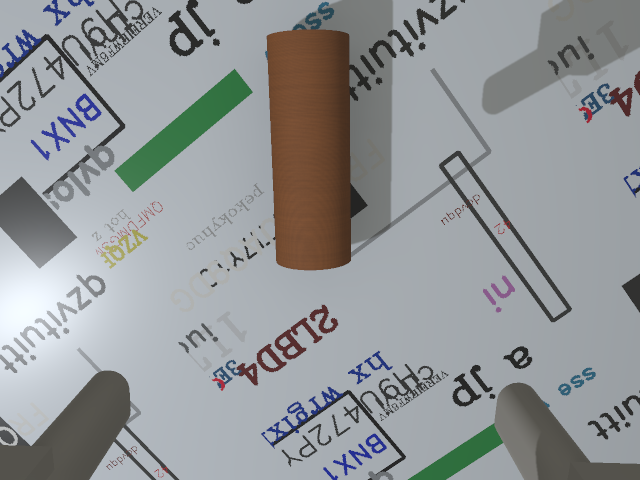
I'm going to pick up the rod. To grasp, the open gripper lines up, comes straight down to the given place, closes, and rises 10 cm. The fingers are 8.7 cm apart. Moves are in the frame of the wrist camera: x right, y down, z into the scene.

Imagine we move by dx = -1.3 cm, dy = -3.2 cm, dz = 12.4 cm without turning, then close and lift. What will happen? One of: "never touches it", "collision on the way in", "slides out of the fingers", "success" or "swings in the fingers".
success

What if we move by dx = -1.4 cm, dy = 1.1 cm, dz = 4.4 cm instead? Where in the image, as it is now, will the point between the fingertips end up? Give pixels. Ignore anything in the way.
(271, 393)

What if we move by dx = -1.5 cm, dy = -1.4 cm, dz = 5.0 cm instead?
(270, 313)
